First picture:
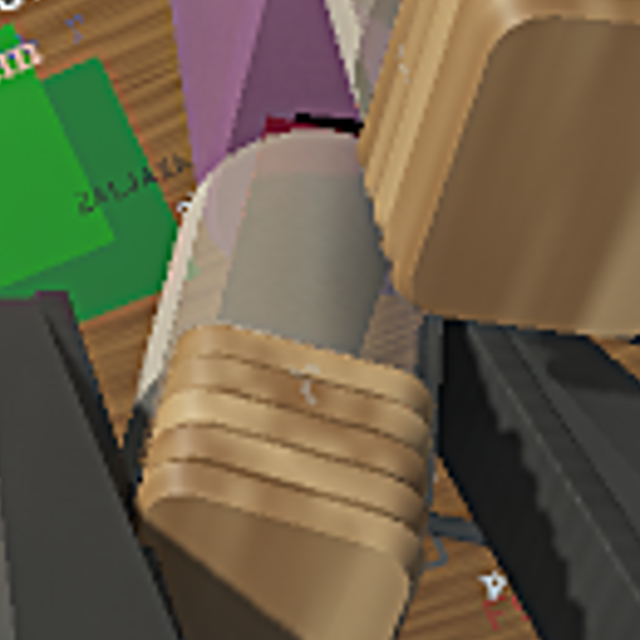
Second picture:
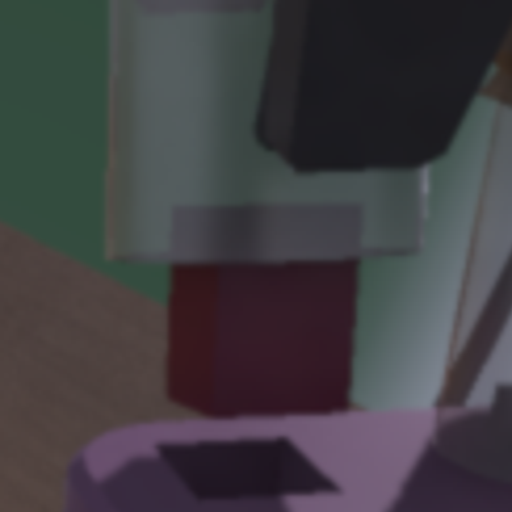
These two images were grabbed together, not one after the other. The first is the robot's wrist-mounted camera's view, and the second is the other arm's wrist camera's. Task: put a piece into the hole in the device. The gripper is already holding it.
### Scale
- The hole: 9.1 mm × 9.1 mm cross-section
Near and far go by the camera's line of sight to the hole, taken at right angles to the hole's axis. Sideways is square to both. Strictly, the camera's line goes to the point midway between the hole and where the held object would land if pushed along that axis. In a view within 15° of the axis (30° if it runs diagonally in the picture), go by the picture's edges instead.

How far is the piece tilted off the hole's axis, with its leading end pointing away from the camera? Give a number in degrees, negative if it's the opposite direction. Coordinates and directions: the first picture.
5
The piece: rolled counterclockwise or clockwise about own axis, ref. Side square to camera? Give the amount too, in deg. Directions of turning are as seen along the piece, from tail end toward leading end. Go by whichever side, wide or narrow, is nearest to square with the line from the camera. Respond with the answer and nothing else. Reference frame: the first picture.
Clockwise, 6°
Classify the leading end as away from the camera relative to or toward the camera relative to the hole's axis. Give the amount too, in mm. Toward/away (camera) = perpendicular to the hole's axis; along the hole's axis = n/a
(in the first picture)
Toward, 2 mm
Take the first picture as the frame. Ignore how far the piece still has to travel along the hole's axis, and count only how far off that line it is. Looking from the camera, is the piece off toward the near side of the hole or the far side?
Near side
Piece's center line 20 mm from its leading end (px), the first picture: x=290, y=356
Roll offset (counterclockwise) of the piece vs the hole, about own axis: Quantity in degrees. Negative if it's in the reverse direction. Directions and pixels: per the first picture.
0
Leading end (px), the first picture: x=319, y=180
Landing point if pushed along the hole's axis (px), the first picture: x=313, y=156
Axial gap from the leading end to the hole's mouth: 3 mm
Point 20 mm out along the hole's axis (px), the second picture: x=287, y=142
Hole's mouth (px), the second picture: x=244, y=467
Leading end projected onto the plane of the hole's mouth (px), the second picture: x=247, y=450
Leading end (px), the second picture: x=253, y=407
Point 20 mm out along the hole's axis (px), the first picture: x=399, y=361
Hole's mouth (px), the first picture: x=348, y=174
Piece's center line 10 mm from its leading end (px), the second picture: x=261, y=246
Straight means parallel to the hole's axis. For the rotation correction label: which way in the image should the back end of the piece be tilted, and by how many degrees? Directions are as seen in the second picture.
Right, 5°
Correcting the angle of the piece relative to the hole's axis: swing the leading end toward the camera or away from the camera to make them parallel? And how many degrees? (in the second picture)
Away, 12°
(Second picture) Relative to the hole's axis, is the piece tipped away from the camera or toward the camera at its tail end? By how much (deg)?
Away, 12°
